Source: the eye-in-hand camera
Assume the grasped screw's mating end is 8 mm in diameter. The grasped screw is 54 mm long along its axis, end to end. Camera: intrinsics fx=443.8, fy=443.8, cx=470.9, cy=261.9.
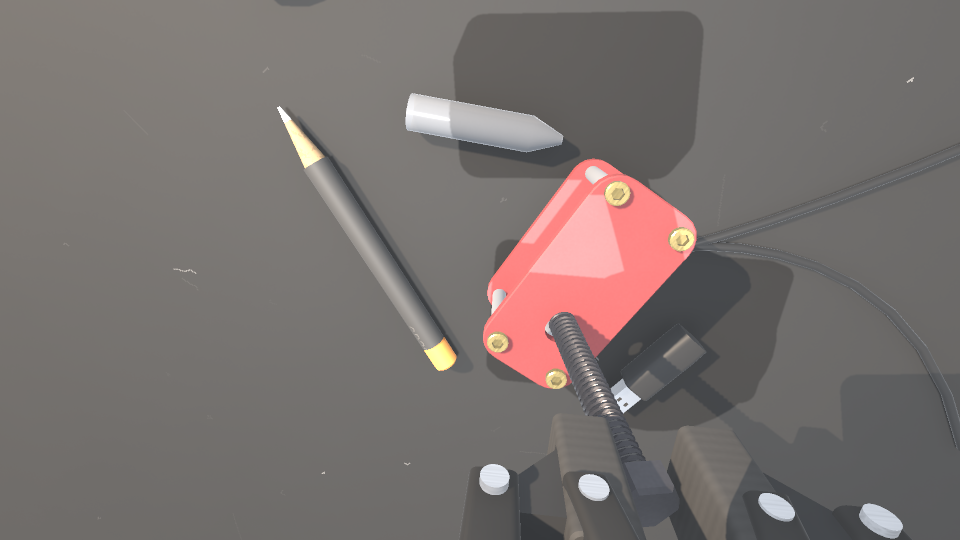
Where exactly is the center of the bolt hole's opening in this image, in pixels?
[558, 330]

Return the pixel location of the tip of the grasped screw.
[561, 321]

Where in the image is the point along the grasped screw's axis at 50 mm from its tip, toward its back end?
[637, 488]

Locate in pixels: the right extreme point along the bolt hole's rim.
[572, 327]

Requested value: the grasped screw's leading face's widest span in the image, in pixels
27 px

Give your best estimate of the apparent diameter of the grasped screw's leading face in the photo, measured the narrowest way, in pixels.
20 px

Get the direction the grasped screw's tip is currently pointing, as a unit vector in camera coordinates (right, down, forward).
[-0.12, -0.52, 0.84]

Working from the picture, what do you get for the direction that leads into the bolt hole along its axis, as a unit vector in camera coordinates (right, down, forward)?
[0.07, -0.34, 0.94]

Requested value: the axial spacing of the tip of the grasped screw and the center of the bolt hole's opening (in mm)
2.8 mm

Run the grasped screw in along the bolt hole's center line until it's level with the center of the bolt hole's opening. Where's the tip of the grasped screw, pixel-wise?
[560, 317]

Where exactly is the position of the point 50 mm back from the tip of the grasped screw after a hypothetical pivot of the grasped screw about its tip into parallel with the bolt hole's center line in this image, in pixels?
[593, 449]

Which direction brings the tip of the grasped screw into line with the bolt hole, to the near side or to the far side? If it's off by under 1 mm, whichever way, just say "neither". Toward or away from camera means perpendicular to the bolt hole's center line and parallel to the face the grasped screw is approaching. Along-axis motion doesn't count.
far side

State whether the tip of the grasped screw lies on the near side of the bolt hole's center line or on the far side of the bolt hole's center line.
near side

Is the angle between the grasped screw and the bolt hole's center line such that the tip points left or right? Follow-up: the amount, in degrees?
left, 7°

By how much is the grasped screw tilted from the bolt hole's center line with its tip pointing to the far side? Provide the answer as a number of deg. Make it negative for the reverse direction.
-15

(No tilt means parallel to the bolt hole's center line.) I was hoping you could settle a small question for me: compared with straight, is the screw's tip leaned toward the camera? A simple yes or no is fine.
Yes
